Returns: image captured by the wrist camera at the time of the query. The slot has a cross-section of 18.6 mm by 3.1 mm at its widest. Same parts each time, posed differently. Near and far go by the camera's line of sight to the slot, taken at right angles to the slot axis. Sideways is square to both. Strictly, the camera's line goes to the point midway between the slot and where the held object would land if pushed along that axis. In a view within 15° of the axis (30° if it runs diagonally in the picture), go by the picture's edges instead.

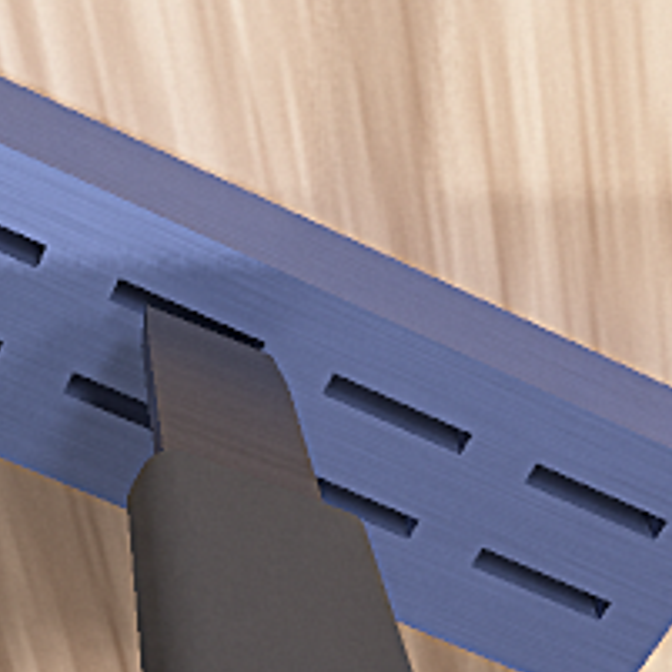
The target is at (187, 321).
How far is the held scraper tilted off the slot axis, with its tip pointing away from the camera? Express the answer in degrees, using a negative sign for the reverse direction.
-2

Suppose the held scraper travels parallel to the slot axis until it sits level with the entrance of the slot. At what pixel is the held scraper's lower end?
(209, 323)

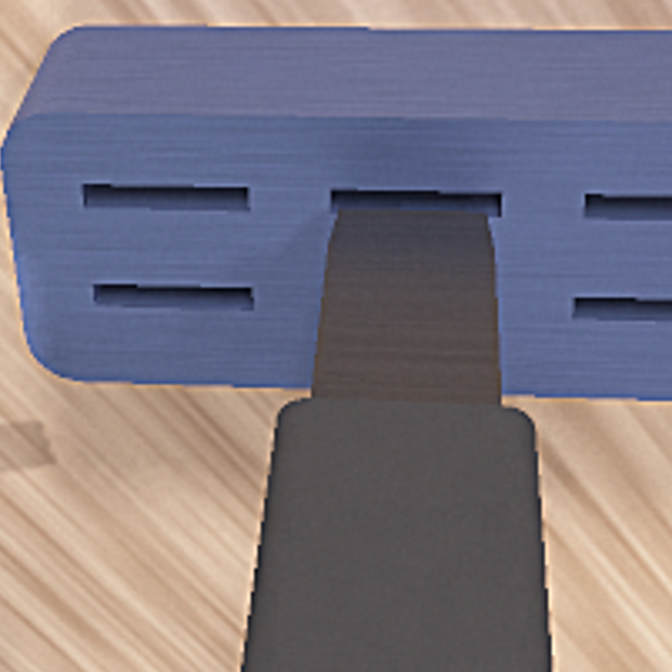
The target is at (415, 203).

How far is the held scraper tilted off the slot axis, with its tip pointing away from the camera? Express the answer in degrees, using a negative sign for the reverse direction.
-1

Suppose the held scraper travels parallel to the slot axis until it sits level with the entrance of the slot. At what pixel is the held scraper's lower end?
(412, 204)

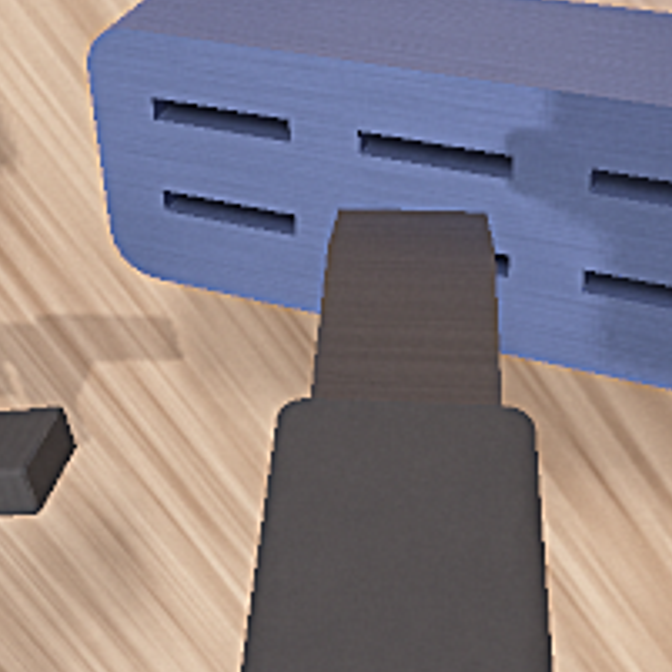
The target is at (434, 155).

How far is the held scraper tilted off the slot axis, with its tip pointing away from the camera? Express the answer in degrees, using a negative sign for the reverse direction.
10

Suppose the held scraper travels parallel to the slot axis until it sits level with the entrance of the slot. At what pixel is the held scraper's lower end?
(451, 159)

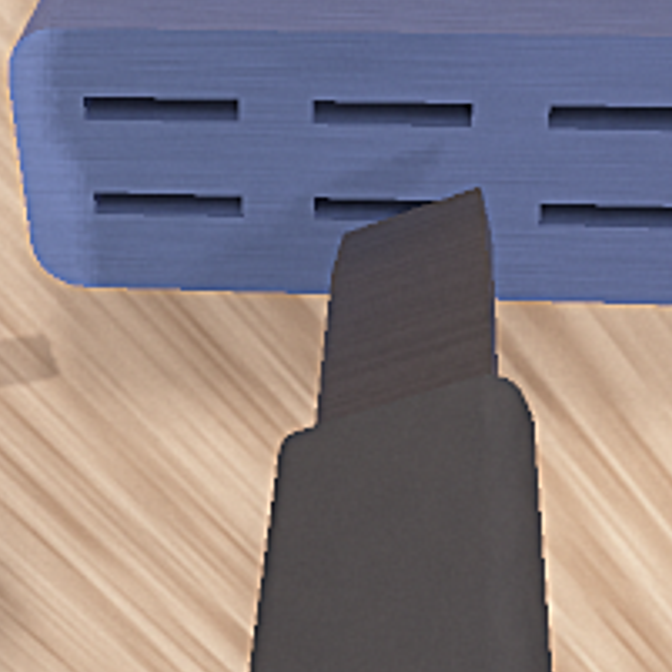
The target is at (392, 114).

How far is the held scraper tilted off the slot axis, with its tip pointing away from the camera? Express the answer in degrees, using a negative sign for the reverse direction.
-1

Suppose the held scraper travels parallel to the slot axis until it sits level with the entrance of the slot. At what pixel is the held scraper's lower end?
(414, 130)

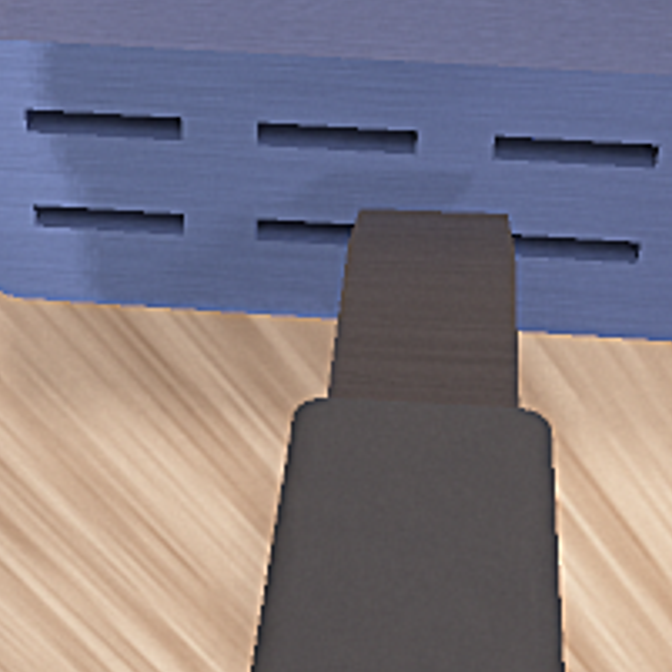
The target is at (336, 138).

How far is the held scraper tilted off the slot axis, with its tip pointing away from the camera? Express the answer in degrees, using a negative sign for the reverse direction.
0

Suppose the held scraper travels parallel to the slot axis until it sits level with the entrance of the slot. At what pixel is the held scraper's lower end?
(434, 145)
